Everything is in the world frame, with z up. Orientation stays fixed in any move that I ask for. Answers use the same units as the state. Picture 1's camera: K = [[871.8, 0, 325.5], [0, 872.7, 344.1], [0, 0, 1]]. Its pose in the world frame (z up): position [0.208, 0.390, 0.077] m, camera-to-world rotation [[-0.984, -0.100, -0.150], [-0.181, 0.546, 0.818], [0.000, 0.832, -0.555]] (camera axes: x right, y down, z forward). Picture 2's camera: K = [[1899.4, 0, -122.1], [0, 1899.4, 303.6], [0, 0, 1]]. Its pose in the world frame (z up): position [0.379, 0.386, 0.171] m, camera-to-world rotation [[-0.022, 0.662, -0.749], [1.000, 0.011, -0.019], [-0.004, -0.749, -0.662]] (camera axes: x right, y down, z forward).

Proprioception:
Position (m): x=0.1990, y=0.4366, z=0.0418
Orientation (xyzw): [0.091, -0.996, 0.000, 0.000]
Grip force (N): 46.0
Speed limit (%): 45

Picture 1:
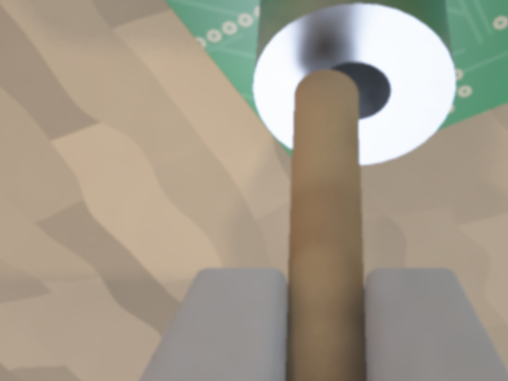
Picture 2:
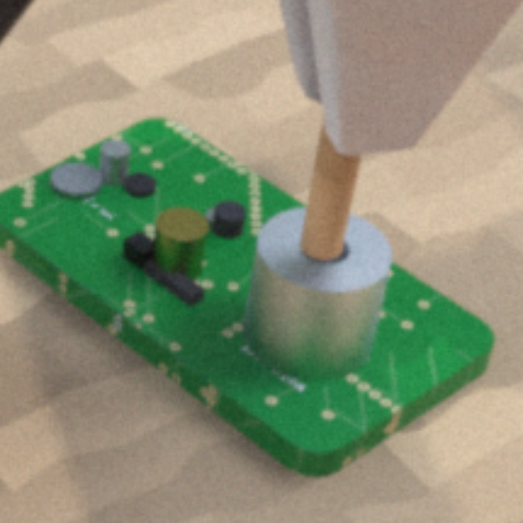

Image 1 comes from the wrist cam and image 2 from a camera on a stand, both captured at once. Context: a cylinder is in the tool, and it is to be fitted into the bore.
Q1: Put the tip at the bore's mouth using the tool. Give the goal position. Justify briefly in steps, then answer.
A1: Now at x=0.1990, y=0.4366, z=0.0418
Move by x=-0.0026, y=0.0012, z=-0.0024
x: 0.1990 - 0.0026 = 0.1964
y: 0.4366 + 0.0012 = 0.4378
z: 0.0418 - 0.0024 = 0.0394
Answer: x=0.1964, y=0.4378, z=0.0394
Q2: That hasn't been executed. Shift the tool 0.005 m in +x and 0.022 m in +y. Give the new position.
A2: x=0.2040, y=0.4586, z=0.0418
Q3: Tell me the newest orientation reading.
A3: [0.091, -0.996, 0.000, 0.000]
